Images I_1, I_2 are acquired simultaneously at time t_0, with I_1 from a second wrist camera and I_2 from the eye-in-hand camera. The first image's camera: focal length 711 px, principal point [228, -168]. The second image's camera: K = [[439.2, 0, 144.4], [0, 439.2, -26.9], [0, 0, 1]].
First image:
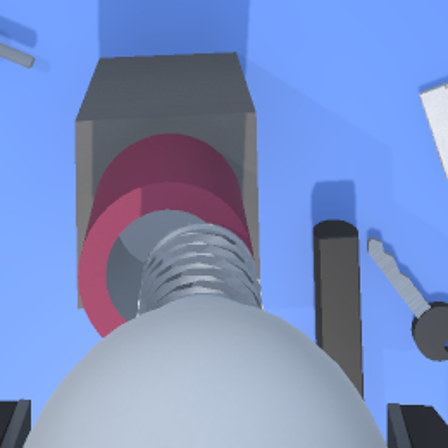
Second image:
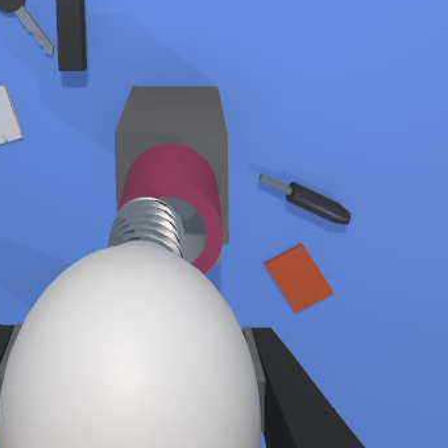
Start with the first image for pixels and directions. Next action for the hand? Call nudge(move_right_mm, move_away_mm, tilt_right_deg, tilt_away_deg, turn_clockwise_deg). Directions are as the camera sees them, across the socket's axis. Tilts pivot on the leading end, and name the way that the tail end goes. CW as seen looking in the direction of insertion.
nudge(-7.1, -1.4, 1, -2, 0)
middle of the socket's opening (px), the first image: [167, 271]
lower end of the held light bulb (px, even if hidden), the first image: [199, 277]
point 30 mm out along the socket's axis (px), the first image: [165, 368]
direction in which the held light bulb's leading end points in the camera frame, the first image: [-0.05, 0.01, 1.00]
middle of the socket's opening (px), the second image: [168, 233]
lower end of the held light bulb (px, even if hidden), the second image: [148, 229]
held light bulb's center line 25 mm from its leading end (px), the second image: [142, 281]
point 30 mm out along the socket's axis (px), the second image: [163, 301]
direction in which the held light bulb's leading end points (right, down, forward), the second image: [0.07, -0.03, 1.00]
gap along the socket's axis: 0.7 mm
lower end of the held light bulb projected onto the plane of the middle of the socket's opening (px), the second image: [148, 228]
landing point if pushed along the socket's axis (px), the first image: [199, 276]
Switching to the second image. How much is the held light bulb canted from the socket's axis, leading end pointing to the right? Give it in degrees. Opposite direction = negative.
-1
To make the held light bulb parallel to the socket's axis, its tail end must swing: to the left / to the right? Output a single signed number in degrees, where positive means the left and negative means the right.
1
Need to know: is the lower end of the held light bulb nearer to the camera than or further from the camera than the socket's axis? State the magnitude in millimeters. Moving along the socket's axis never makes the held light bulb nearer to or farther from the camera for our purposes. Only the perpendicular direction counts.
0.5 mm nearer
